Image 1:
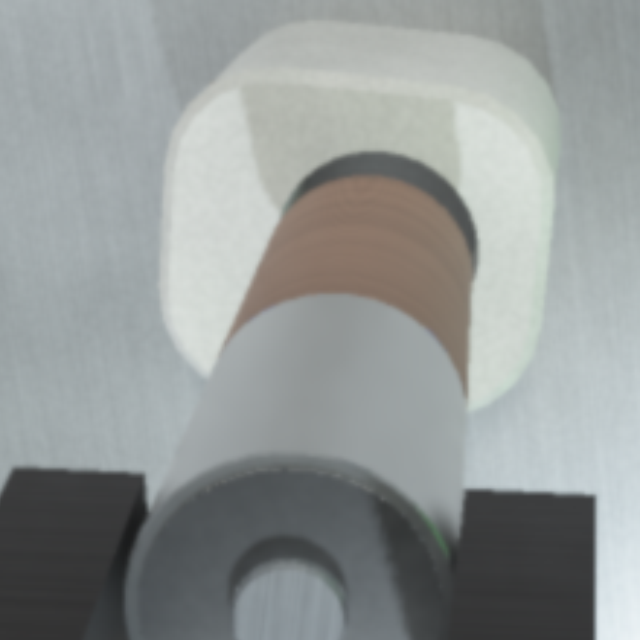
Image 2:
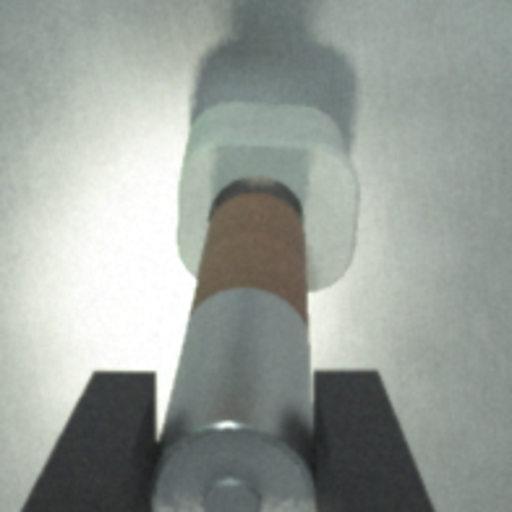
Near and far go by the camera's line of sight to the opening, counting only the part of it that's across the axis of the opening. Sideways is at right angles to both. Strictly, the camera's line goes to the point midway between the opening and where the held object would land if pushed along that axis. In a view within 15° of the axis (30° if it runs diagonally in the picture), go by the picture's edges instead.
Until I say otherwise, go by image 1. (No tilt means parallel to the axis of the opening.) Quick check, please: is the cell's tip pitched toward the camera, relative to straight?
No
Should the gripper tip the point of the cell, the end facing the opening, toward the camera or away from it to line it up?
Toward the camera
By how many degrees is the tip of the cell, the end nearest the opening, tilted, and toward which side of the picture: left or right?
3° to the left
